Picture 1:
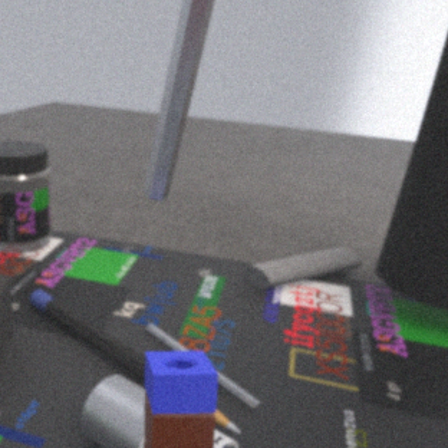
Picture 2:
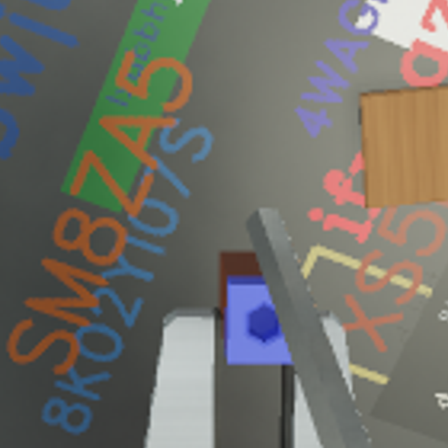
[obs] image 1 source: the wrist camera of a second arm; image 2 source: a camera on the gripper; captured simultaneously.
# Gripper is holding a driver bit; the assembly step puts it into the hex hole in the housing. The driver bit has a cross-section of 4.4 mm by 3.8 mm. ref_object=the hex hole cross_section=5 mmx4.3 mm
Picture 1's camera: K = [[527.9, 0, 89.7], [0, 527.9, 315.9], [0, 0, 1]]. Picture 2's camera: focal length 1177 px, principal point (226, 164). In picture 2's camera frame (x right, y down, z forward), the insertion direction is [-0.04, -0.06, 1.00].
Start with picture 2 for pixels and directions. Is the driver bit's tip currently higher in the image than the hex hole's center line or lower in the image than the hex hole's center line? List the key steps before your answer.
Tip at (264, 222), hex hole at (264, 324)
Gap along the axis ≈ 24.9 mm
Pushed straight in, it lands at (249, 201)
Its miss has a component of 122.9 px toward the top of the picture
Scale that way ≈ 7.57 px/mm
Offset = 122.9 / 7.57 = 16.2 mm
Answer: Higher
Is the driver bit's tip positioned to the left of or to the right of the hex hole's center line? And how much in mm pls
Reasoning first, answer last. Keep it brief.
Tip at (264, 222), hex hole at (264, 324)
Gap along the axis ≈ 24.9 mm
Pushed straight in, it lands at (249, 201)
Its miss has a component of 14.8 px to the left
Scale that way ≈ 7.61 px/mm
Offset = 14.8 / 7.61 = 1.9 mm
Answer: Left, 1.9 mm
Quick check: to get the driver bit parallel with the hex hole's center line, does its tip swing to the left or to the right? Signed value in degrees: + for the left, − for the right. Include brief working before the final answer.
Tip at (264, 222)
30 mm back along its center line: (328, 396)
If it were straight, that would be at (290, 262)
The difference has a component of 42.0 px to the right
At about 11.63 px/mm, that's 42.0 / 11.63 = 3.6 mm
Its rear end leans asin(3.6 / 30) = 7° that way, so its tip points to the left
Answer: -7
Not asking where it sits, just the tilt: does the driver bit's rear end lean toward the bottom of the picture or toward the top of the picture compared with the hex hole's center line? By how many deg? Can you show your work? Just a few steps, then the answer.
Tip at (264, 222)
30 mm back along its center line: (328, 396)
If it were straight, that would be at (290, 262)
The difference has a component of 141.1 px toward the bottom of the picture
At about 11.55 px/mm, that's 141.1 / 11.55 = 12.2 mm
Its rear end leans asin(12.2 / 30) = 24° that way, so its tip points toward the top of the picture
Answer: Down, 24°
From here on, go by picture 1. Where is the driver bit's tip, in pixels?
(155, 195)
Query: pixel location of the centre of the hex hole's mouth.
(179, 362)
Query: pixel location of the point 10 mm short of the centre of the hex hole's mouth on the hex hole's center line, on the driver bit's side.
(181, 300)
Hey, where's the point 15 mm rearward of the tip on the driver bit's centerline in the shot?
(174, 108)
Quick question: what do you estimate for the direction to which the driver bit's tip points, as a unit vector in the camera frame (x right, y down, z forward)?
[-0.12, 0.77, 0.63]
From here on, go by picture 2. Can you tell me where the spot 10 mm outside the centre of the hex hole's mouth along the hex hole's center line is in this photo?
(270, 340)
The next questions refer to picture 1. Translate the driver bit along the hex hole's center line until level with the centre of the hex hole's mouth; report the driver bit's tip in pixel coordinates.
(152, 332)
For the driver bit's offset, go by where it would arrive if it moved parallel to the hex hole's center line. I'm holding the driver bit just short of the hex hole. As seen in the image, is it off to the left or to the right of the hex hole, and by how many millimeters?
To the left, 4.8 mm
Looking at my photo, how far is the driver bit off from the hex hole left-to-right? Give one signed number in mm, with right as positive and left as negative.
-4.8 mm
